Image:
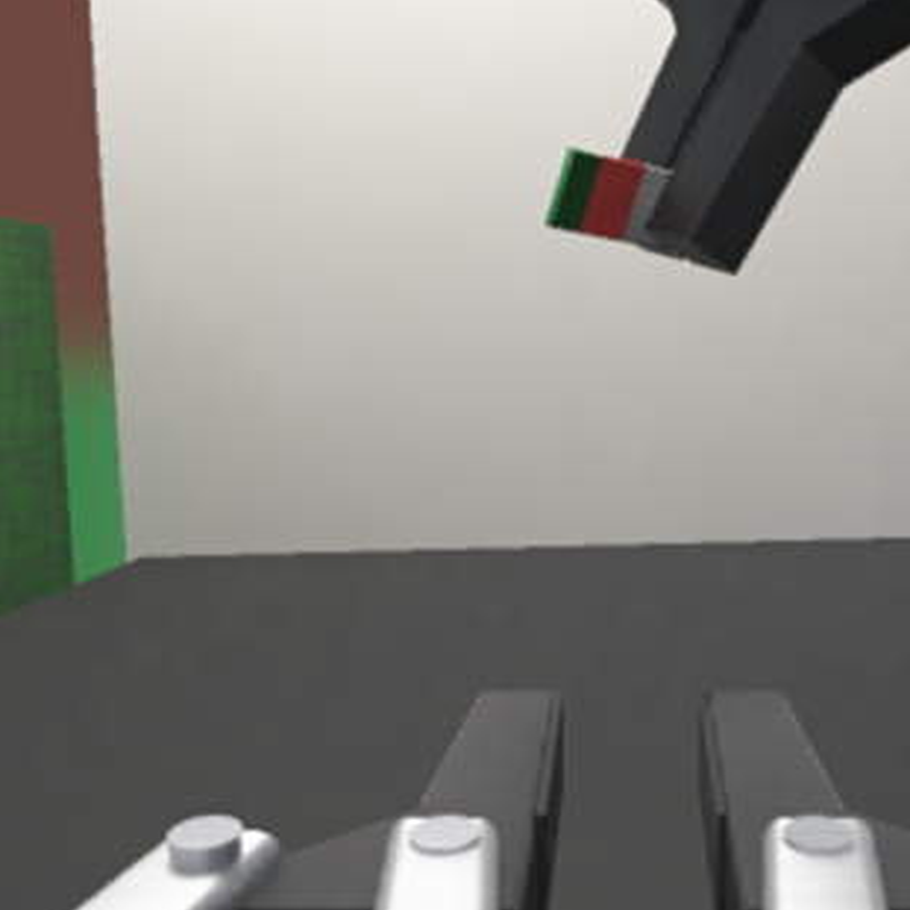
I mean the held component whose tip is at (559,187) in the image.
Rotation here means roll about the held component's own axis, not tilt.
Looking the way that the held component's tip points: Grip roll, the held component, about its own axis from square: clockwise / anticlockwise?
anticlockwise

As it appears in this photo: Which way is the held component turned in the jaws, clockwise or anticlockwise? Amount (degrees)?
clockwise, 8.3 deg

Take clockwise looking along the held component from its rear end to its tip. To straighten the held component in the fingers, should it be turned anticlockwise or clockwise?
clockwise

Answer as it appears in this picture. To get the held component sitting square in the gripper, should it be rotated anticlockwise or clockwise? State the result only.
anticlockwise
